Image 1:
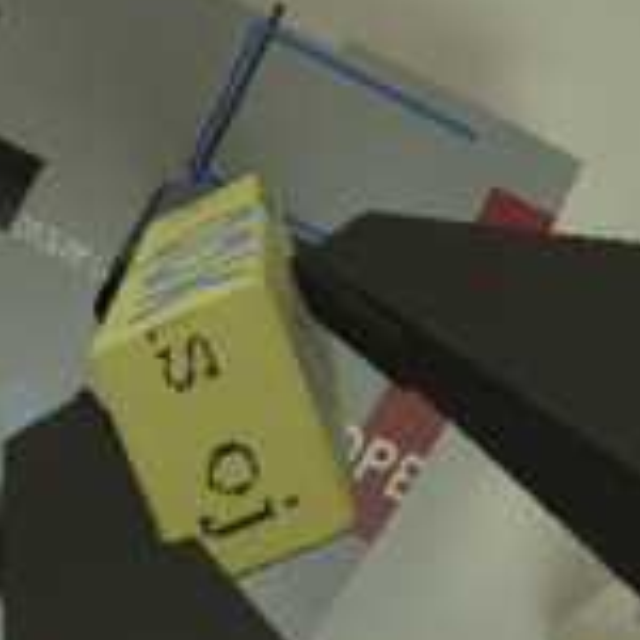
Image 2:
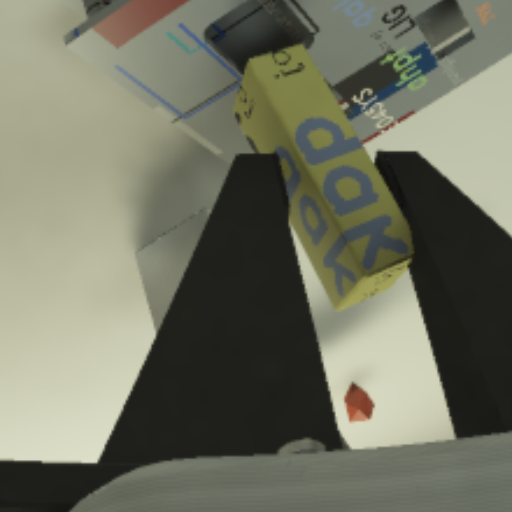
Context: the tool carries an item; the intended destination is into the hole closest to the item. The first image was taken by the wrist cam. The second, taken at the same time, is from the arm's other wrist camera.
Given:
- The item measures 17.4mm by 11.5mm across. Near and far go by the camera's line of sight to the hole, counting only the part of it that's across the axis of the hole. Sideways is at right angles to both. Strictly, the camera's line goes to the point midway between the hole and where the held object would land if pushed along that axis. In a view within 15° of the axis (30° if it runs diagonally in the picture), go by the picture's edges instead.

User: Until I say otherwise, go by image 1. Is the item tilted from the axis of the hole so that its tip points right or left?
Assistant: right

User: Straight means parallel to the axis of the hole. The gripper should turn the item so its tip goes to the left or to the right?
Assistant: So the tip goes to the left.

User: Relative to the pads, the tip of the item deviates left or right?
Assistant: right

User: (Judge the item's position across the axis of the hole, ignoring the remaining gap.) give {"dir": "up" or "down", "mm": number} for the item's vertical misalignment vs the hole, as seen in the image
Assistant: {"dir": "up", "mm": 2.7}

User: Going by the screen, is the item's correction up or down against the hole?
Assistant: The correction is down on the screen.

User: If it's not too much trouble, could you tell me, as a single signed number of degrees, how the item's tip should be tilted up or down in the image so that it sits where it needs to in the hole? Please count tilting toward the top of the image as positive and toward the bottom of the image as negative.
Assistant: +2°

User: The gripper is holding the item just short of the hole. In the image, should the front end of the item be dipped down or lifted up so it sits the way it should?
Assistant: up

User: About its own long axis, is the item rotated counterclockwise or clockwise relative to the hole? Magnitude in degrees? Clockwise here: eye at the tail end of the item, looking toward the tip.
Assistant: clockwise, 37 degrees

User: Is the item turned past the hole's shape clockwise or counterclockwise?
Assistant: clockwise
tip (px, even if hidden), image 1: (240,288)
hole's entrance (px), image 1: (224,296)
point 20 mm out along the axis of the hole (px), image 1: (260,360)
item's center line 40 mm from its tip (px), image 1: (225,427)
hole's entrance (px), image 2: (260,37)
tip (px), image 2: (266,77)
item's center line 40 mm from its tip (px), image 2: (370,268)
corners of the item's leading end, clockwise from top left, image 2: (248,58), (300,43), (281,94), (233,109)
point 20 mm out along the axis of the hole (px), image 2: (298,120)
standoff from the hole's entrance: 7.7 mm
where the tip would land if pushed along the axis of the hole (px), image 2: (252,47)
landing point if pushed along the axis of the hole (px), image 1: (227,268)
